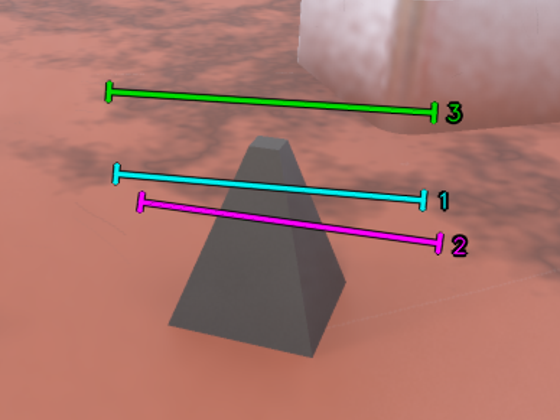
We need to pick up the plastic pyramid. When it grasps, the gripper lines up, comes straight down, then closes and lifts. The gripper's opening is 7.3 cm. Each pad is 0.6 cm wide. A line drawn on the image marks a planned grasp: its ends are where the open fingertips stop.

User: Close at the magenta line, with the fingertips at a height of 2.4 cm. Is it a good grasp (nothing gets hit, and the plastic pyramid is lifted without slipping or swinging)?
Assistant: Yes
